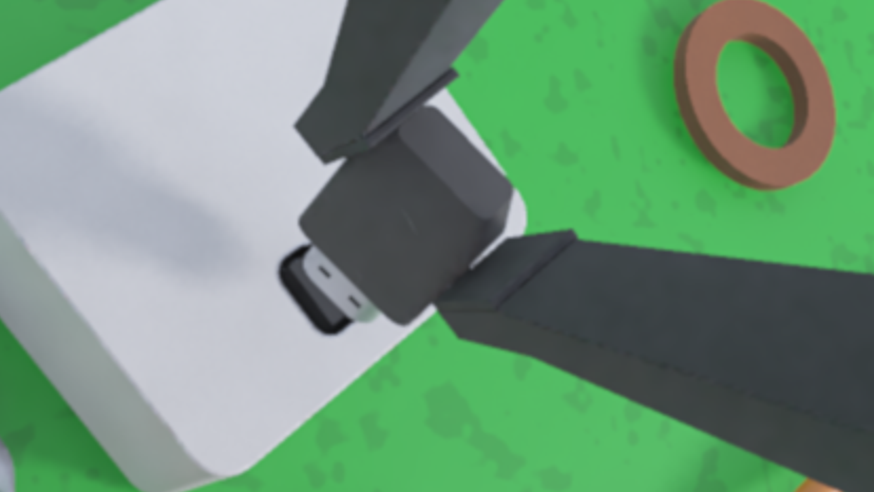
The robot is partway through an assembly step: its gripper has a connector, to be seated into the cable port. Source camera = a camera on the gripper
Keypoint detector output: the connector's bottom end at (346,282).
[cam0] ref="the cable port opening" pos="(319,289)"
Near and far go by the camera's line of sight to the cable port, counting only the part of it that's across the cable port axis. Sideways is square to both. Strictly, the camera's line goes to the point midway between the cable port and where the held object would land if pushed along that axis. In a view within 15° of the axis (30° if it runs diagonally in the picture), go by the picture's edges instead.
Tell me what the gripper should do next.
Tilt the connector's rear end 12 degrees down in the image and 9 degrees toward the camera, pivoting on its tip. Twist it 4 degrees clockwise, as seen from its rear end. Shift the connector 0.0008 m up in the image. Then slide it straight in.

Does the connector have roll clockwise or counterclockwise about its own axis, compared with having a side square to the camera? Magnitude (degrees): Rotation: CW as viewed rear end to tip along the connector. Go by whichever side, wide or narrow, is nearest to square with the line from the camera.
clockwise, 4 degrees
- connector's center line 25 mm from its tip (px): (441,178)
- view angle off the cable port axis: 28 degrees
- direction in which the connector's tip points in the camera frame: [-0.52, 0.44, 0.73]
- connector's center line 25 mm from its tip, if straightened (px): (443,230)
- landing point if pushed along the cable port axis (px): (322,295)
